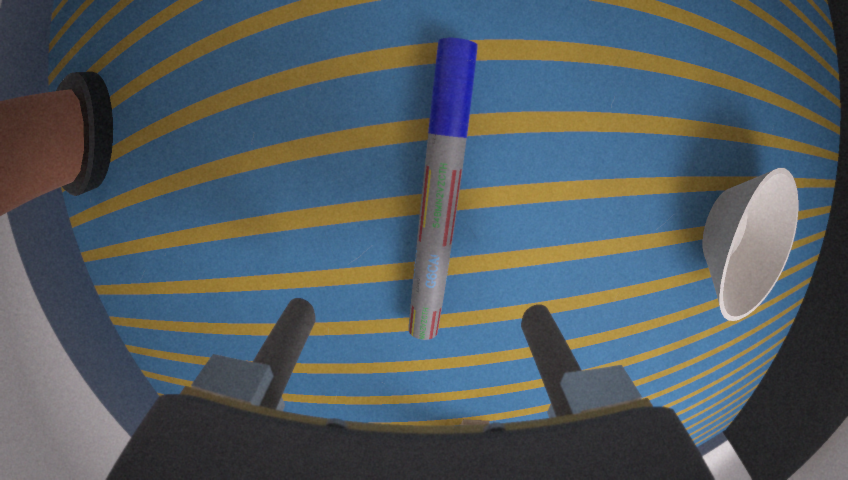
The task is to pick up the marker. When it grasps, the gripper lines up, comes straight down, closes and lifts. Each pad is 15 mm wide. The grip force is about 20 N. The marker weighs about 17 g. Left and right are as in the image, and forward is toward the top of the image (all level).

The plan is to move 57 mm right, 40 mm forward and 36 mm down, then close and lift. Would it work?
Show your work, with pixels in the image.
Open fingertips: (450, 195) and (612, 205)
Their height above the table: 4 mm
Way in: a finger hits the marker at (443, 185).
Answer: No.
